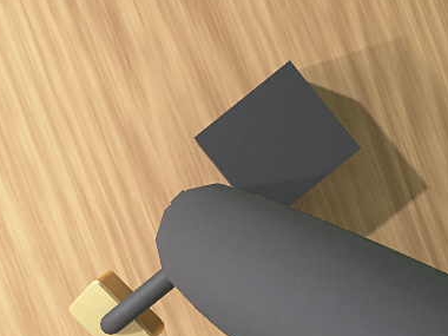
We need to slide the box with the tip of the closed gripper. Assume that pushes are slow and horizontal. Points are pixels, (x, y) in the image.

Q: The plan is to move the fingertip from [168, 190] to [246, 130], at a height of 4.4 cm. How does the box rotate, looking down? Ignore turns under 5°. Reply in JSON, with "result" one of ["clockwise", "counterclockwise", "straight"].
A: {"result": "clockwise"}
